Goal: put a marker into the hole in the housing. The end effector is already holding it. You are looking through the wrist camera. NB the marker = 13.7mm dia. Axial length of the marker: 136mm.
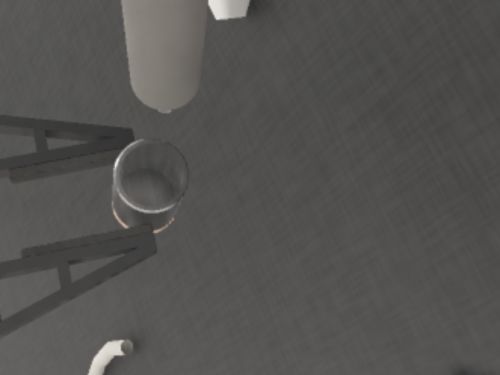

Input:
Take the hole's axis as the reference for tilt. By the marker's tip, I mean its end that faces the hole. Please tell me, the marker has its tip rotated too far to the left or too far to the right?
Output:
Too far to the right.
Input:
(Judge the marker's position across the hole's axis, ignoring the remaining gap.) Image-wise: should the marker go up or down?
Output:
Down
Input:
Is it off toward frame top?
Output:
Yes
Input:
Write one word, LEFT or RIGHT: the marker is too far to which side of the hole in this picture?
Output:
RIGHT
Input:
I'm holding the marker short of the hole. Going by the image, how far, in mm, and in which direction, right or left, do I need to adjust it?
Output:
2.0 mm, left
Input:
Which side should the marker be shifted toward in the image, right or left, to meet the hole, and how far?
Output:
Left, 2.0 mm
